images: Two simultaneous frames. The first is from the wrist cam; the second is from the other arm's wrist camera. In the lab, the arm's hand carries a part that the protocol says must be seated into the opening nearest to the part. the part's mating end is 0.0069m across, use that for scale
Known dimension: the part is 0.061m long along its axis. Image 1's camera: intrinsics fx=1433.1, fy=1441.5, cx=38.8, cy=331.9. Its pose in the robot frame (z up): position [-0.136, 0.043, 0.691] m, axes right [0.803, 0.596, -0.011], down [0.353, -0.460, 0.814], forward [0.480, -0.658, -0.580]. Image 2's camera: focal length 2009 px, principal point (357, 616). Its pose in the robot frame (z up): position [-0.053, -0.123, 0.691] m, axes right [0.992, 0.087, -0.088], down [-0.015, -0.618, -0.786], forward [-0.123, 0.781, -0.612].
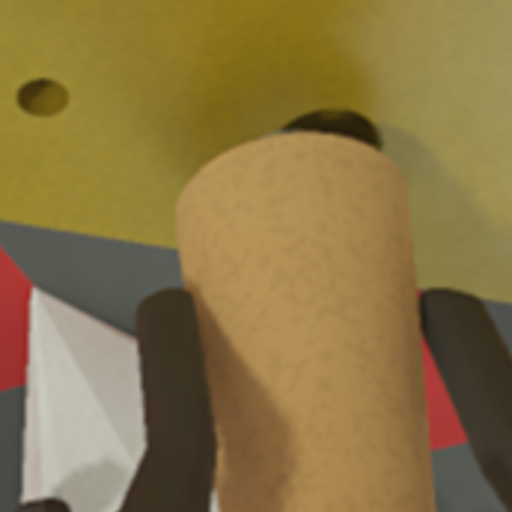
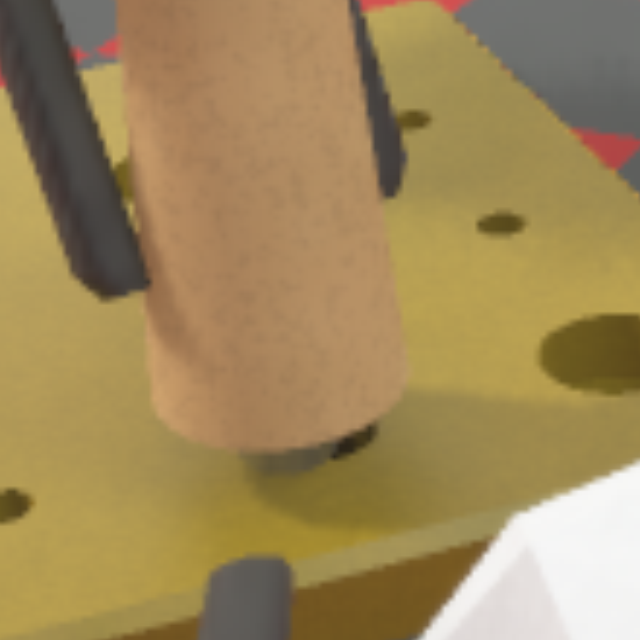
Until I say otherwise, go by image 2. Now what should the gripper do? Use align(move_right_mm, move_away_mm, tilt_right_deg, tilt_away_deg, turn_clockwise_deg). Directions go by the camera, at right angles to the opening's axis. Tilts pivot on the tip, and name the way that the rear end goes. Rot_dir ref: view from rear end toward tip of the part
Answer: align(2.2, 2.3, 0, 0, 0)
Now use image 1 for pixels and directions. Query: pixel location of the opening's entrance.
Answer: (325, 148)
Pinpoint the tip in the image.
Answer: (284, 159)
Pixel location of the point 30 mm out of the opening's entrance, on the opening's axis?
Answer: (375, 503)
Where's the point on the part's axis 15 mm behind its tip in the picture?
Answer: (303, 320)
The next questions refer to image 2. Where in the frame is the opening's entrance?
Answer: (319, 427)
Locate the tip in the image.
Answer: (289, 447)
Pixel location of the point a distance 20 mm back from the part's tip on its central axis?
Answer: (253, 173)
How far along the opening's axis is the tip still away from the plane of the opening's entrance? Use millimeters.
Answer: 0.2 mm
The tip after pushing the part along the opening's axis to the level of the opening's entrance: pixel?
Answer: (289, 449)
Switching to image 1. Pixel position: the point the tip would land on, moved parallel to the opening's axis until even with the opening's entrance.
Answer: (284, 158)
